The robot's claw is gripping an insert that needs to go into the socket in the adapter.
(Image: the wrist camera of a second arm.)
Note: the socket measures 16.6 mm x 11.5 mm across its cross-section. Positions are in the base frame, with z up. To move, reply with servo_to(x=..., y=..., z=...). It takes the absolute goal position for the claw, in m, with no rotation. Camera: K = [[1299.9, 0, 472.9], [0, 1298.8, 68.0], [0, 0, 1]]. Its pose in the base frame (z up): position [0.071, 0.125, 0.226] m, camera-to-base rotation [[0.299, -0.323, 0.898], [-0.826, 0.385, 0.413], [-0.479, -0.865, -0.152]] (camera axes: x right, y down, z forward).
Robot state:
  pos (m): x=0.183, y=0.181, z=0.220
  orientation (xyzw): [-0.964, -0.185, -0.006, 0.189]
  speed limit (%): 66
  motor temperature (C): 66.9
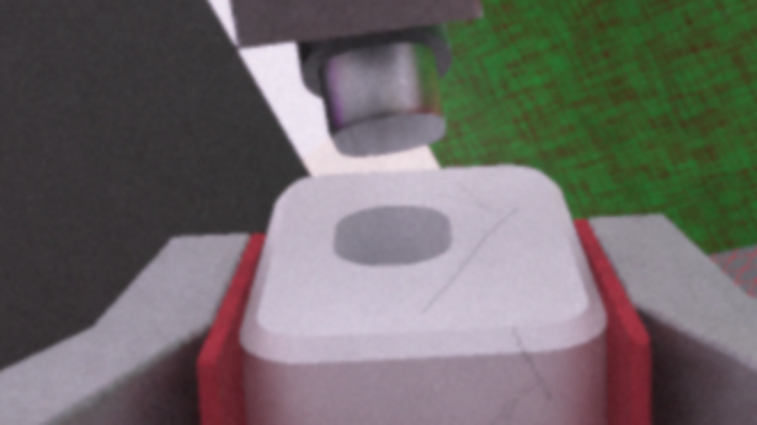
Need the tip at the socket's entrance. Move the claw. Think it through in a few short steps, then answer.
Now at x=0.183, y=0.181, z=0.220
Move by x=0.004, y=0.008, z=-0.010
x: 0.183 + 0.004 = 0.187
y: 0.181 + 0.008 = 0.189
z: 0.220 - 0.010 = 0.210
So: servo_to(x=0.187, y=0.189, z=0.210)
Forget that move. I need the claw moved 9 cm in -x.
servo_to(x=0.093, y=0.181, z=0.220)
